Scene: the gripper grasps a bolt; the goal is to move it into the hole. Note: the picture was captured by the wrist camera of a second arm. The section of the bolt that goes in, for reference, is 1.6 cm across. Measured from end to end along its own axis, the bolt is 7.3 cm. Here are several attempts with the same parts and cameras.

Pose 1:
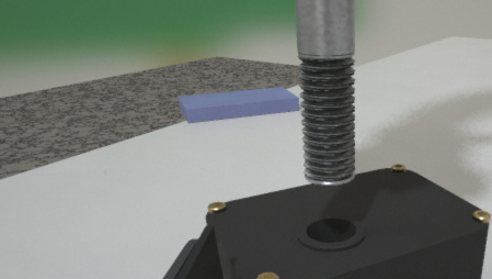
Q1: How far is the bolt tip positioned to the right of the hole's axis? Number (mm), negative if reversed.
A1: 0.0
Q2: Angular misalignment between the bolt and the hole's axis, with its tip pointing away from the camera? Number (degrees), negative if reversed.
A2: 0
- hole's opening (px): (331, 229)

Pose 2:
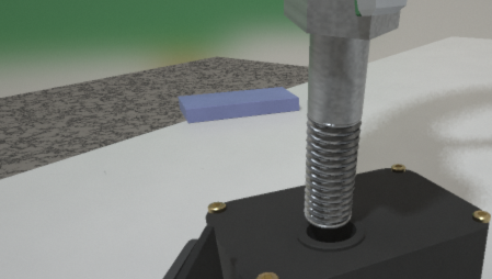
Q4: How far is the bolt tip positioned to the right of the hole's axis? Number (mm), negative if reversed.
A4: -1.0
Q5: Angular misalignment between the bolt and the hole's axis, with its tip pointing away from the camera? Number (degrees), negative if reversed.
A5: 11
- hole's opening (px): (331, 229)

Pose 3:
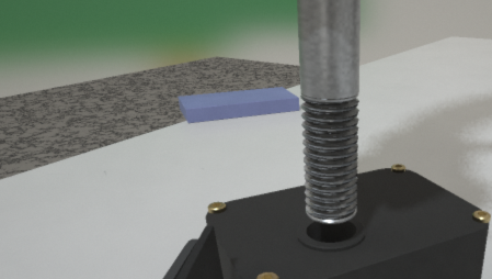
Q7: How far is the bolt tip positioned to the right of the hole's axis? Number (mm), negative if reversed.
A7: 0.2
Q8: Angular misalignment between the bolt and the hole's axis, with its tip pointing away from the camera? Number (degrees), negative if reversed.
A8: 2
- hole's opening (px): (331, 229)

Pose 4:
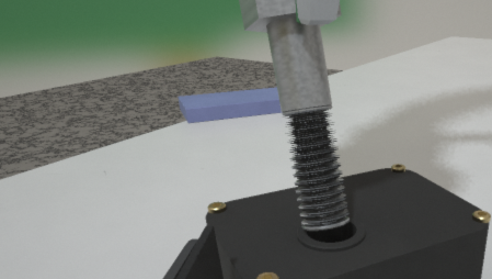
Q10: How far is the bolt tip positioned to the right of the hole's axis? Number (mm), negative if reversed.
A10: -1.6
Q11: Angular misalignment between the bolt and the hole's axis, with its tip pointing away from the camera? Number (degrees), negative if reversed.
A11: -16
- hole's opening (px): (331, 229)

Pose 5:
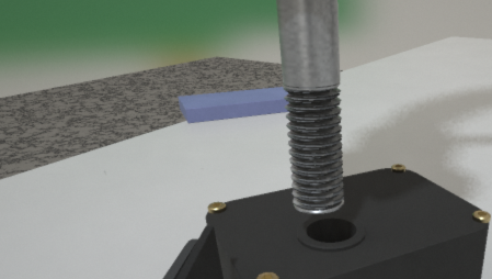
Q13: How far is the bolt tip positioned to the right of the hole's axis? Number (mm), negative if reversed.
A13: -3.6
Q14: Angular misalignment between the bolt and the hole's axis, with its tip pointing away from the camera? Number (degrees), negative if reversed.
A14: -2
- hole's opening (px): (331, 229)

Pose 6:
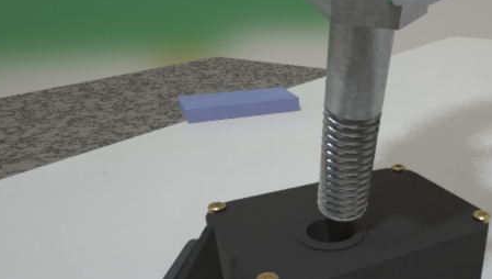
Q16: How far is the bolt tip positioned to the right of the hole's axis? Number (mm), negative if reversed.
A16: 3.5
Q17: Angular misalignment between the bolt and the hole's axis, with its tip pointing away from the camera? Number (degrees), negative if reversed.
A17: 15
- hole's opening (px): (331, 229)
